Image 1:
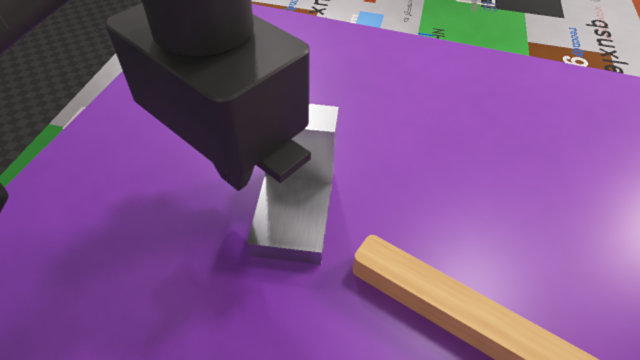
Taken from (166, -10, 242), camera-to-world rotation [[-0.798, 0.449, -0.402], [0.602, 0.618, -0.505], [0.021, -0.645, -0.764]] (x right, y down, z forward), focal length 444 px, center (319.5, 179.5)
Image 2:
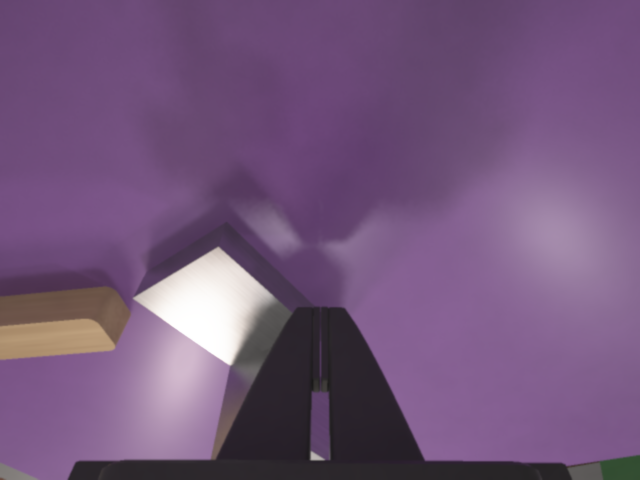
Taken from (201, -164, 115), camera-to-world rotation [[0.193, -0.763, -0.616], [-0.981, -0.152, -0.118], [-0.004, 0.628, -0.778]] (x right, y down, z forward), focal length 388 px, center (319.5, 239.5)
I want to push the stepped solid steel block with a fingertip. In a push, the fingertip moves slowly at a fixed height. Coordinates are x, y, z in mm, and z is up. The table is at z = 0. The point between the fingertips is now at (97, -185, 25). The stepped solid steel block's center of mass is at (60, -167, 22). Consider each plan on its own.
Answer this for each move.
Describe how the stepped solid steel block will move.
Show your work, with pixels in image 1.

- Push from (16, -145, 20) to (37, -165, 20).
Center of mass: (297, 174)
Path: (369, 168) to (328, 164)
Looking along the push, its line passes 14 mm right of the center of mass.
Pushing on the right turns it counterclockwise.
Answer: It slides, and turns counterclockwise by about 25° (seen from above).

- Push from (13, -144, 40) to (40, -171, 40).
Center of mass: (297, 174)
Path: (379, 146) to (318, 140)
Looking along the push, its line passes 16 mm right of the center of mass.
Pushing on the right turns it counterclockwise.
Answer: It slides, and turns counterclockwise by about 25° (seen from above).
